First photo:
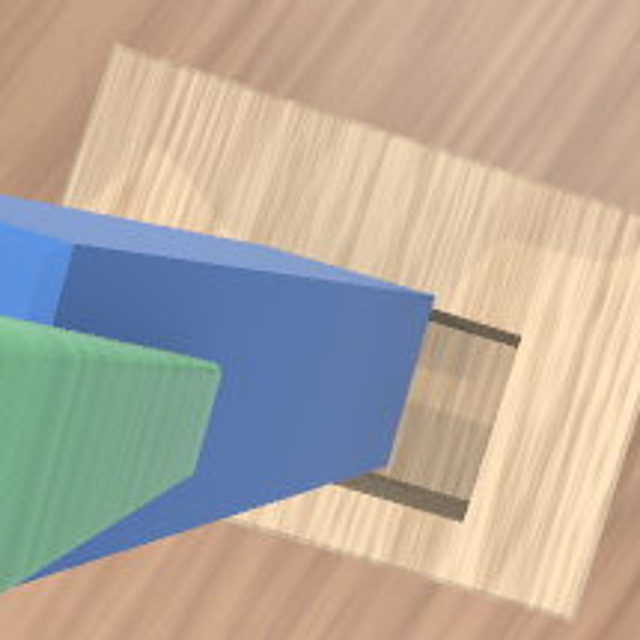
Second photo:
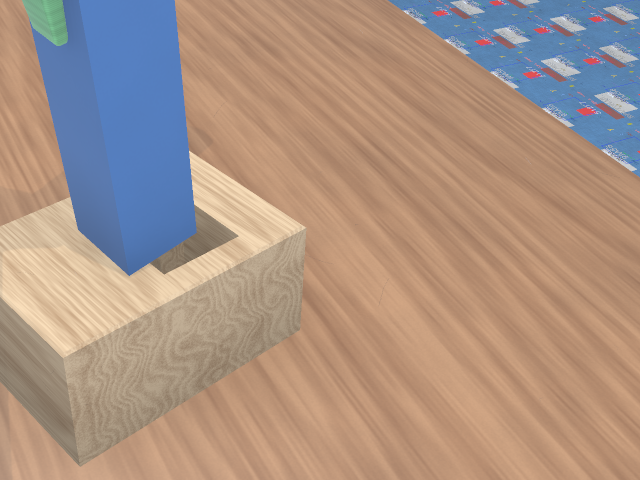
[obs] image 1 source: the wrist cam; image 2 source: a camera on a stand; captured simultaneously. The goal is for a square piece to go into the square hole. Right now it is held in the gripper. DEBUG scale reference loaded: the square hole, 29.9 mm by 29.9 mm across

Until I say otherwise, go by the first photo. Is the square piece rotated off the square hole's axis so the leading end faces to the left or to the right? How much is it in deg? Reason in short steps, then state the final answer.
Leading end at (330, 355)
30 mm back along its center line: (253, 358)
If it were straight, that would be at (291, 344)
The difference has a component of 38.7 px to the left
At about 8.09 px/mm, that's 38.7 / 8.09 = 4.8 mm
Its back end leans asin(4.8 / 30) = 9° that way, so its leading end points to the right
=> 9° right
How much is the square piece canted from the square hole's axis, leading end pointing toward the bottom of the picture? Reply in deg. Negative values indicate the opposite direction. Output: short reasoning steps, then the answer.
Leading end at (330, 355)
30 mm back along its center line: (253, 358)
If it were straight, that would be at (291, 344)
The difference has a component of 13.6 px toward the bottom of the picture
At about 7.87 px/mm, that's 13.6 / 7.87 = 1.7 mm
Its back end leans asin(1.7 / 30) = 3° that way, so its leading end points toward the top of the picture
=> -3
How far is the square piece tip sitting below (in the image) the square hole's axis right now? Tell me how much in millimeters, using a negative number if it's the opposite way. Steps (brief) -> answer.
Leading end at (330, 355), square hole at (397, 400)
Gap along the axis ≈ 3.0 mm
Pushed straight in, it lands at (333, 356)
Its miss has a component of 43.3 px toward the top of the picture
Scale that way ≈ 6.58 px/mm
Offset = 43.3 / 6.58 = 6.6 mm
=> -6.6
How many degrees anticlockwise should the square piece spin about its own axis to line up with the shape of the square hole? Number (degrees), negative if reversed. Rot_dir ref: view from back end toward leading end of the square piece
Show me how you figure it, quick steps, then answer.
Across its leading end, its midline runs from (308, 432) to (351, 279)
Matched to the square hole, that would run from (307, 431) to (352, 279)
So it's rolled about 1° anticlockwise
=> -1
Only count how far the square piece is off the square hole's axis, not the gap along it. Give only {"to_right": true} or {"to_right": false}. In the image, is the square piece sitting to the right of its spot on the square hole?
{"to_right": false}
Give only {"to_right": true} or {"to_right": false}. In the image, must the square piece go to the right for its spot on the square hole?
{"to_right": true}
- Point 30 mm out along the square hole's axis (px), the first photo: (371, 396)
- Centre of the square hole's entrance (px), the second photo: (173, 232)
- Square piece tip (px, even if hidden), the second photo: (137, 233)
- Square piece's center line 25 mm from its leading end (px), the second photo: (128, 175)
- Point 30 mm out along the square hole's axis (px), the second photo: (169, 153)
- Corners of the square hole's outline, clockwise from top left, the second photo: (107, 229), (181, 195), (239, 236), (164, 274)
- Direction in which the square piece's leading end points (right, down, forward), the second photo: [-0.03, 0.68, 0.73]
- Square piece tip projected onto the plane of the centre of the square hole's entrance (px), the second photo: (138, 241)
